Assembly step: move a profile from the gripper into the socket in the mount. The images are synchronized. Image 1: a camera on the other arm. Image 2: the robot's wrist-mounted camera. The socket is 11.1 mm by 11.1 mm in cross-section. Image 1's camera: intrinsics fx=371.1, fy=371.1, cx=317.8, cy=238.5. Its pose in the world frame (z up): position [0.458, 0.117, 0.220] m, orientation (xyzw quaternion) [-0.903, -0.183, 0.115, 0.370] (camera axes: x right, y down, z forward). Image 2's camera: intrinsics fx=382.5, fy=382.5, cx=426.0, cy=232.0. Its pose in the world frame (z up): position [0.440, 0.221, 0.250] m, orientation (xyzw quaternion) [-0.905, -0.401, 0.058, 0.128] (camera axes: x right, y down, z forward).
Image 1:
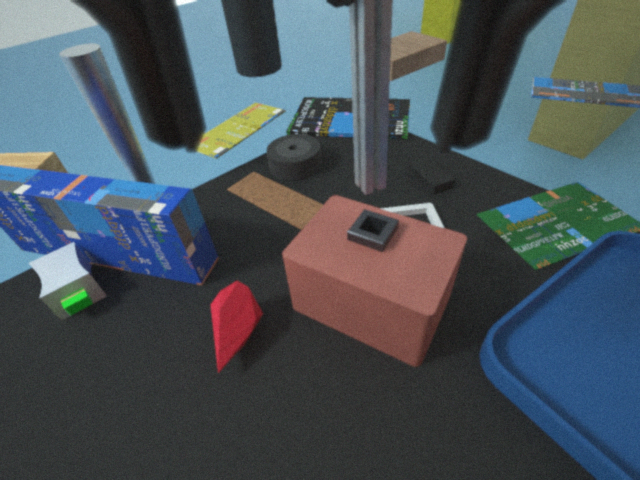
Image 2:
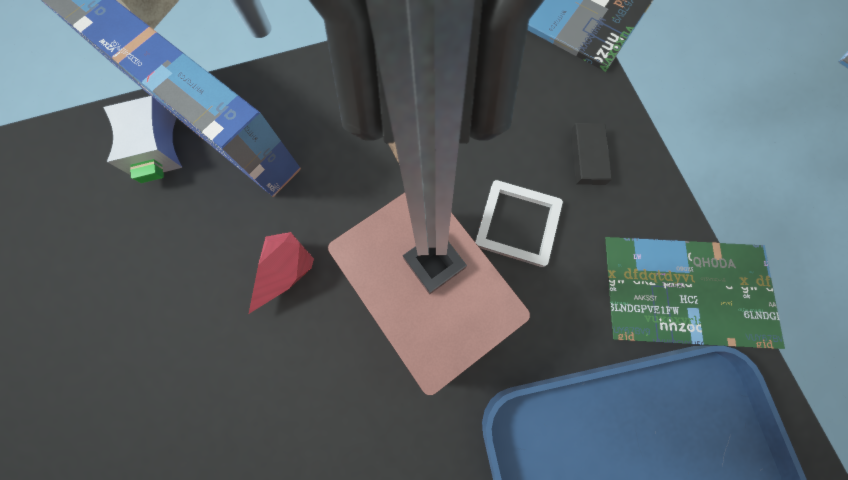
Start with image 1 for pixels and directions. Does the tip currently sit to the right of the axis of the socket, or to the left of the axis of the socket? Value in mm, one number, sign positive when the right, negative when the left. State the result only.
-2.1

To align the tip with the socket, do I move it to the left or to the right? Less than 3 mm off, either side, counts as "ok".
ok

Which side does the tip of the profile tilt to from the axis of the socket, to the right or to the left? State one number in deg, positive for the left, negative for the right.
-1

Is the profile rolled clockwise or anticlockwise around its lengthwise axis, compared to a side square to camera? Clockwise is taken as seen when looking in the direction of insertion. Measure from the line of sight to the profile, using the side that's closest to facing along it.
Anticlockwise

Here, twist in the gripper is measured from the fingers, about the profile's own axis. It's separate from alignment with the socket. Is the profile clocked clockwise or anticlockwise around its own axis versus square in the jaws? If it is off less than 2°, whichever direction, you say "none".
none
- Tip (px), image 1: [370, 185]
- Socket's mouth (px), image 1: [373, 225]
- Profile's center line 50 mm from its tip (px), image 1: [370, 69]
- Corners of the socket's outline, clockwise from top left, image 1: [367, 215], [388, 221], [379, 235], [357, 228]
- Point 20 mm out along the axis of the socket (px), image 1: [374, 192]
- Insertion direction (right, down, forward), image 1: [0.07, 0.71, 0.70]
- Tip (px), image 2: [432, 241]
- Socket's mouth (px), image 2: [434, 260]
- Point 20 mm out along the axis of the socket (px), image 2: [435, 248]
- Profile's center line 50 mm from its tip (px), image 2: [429, 182]
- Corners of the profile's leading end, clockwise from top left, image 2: [417, 227], [446, 227], [446, 255], [417, 255]
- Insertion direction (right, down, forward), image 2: [0.00, 0.28, 0.96]
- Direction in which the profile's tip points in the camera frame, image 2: [0.02, 0.29, 0.96]
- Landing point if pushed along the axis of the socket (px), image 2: [431, 255]
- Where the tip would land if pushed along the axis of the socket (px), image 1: [369, 223]
